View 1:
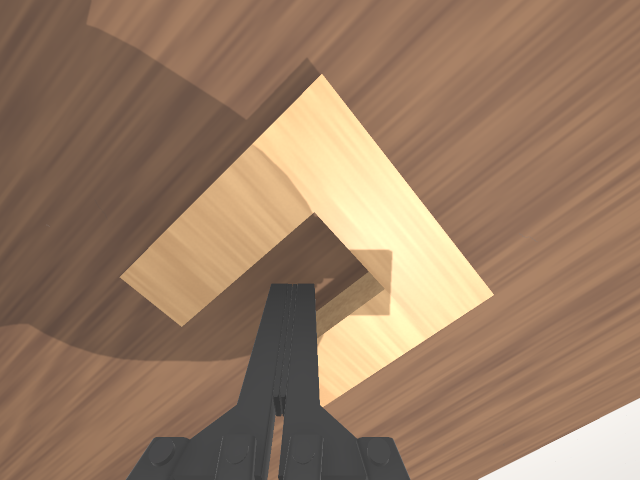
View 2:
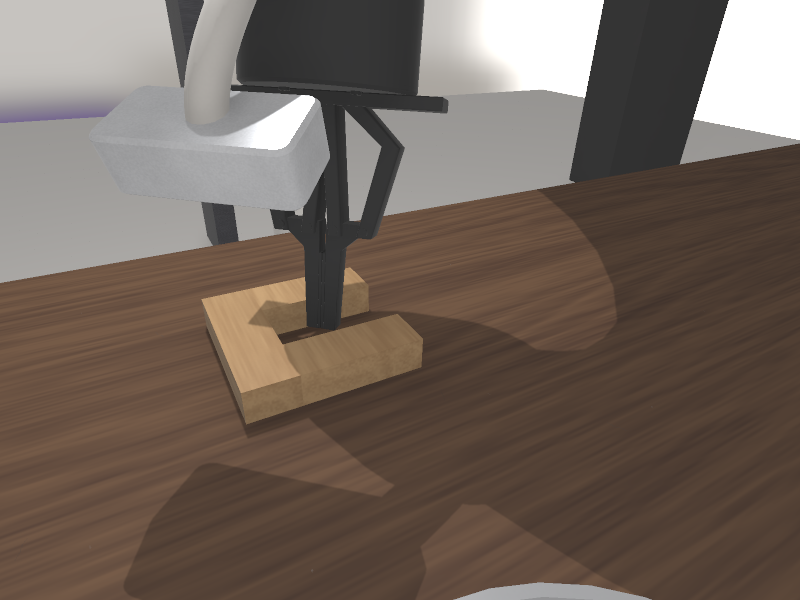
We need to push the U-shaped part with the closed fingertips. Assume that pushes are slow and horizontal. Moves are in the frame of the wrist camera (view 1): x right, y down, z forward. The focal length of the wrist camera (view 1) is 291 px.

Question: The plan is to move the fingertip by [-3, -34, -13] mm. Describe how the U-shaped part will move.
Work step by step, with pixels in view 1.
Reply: The push goes from [293, 293] to [281, 196].
In view 1, it goes mostly up.
The center of mass is at [320, 265].
The push's line passes left of the center of mass.
Pushing up, left of the center of mass, turns it clockwise.
Answer: It slides, and turns clockwise by about 15° (seen from above).

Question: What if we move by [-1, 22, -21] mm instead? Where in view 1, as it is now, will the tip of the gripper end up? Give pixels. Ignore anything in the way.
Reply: [284, 378]
